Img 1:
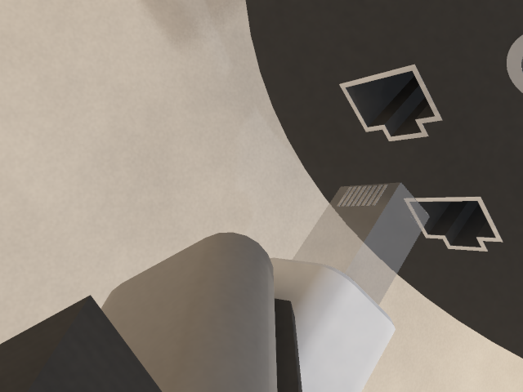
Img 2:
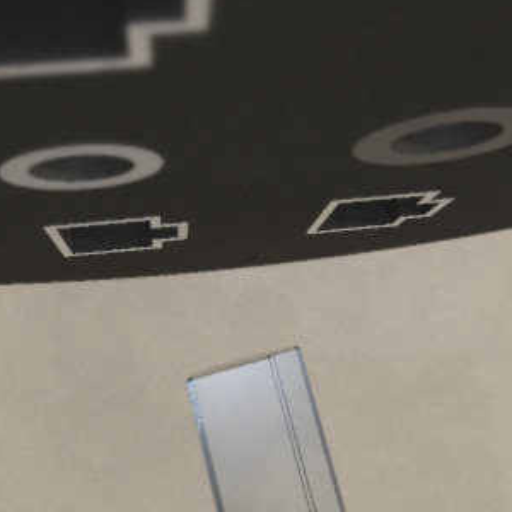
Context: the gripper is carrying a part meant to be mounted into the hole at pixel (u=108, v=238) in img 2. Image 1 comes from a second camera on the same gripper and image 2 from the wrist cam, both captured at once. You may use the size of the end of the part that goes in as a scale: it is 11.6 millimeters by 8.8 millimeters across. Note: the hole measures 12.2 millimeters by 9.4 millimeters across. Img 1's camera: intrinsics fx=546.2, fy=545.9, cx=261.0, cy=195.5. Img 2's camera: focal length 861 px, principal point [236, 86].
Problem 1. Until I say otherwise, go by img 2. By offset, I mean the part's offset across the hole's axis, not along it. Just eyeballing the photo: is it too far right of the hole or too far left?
It's too far right.

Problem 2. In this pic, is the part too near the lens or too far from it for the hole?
Too near

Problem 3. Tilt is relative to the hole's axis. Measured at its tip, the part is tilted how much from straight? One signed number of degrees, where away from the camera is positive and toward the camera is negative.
-3°

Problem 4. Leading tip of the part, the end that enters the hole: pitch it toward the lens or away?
Away

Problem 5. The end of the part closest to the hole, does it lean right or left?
It leans left.

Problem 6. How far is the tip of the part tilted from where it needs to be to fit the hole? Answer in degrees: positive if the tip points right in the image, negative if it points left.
-9°

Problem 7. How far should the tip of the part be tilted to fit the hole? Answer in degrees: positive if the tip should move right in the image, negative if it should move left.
+9°
